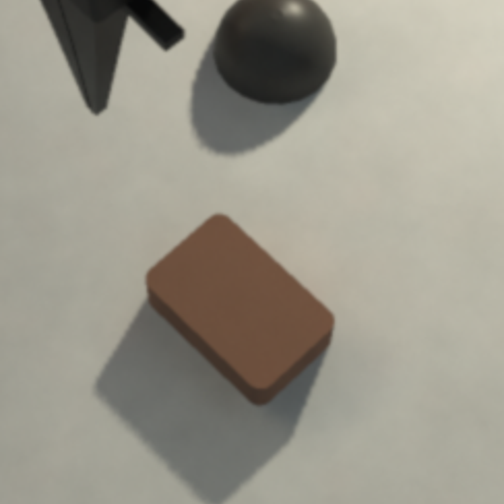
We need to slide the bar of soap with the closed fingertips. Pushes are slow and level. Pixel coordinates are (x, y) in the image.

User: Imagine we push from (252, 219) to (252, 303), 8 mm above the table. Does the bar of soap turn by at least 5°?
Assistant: No.
